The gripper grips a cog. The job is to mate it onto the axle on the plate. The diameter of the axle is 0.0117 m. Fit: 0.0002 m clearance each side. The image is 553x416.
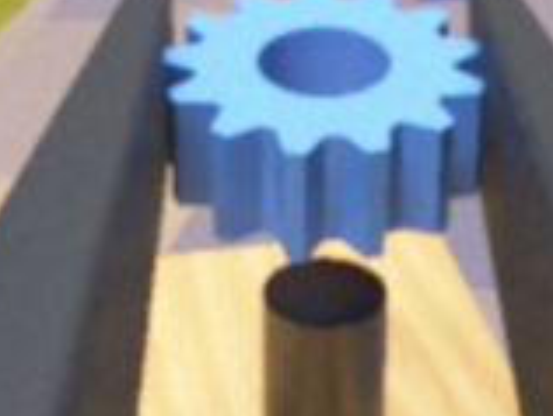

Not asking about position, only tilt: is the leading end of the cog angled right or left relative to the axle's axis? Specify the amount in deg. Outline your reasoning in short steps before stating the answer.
Leading end at (322, 163)
10 mm back along its center line: (323, 69)
If it were straight, that would be at (323, 63)
The difference has a component of 0.6 px right
At about 11.24 px/mm, that's 0.6 / 11.24 = 0.1 mm
Its rear end leans asin(0.1 / 10) = 1° that way, so its leading end points left
Answer: 1 degree left
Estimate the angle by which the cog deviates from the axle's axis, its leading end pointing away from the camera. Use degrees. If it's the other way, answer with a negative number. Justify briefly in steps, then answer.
Leading end at (322, 163)
10 mm back along its center line: (323, 69)
If it were straight, that would be at (323, 63)
The difference has a component of 5.1 px closer to the camera
At about 4.93 px/mm, that's 5.1 / 4.93 = 1.0 mm
Its rear end leans asin(1.0 / 10) = 6° that way, so its leading end points farther from the camera
Answer: 6
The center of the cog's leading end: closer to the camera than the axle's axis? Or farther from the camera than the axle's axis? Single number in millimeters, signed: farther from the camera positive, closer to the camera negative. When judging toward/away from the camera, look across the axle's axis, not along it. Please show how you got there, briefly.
Leading end at (322, 163), axle at (324, 290)
Gap along the axis ≈ 10.8 mm
Pushed straight on, it lands at (321, 267)
Its miss has a component of 23.6 px farther from the camera
Scale that way ≈ 6.09 px/mm
Offset = 23.6 / 6.09 = 3.9 mm
Answer: 3.9
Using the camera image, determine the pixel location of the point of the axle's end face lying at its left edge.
(260, 290)
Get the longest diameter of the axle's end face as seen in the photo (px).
128
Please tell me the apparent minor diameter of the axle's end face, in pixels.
72
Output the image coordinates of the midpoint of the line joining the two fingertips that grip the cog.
(320, 44)
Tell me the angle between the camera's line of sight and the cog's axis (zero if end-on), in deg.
55
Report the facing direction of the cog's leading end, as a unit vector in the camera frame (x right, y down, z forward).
[0.00, 0.92, 0.39]
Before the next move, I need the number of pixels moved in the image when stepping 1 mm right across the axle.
11.0
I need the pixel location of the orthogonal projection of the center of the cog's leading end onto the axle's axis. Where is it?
(325, 185)
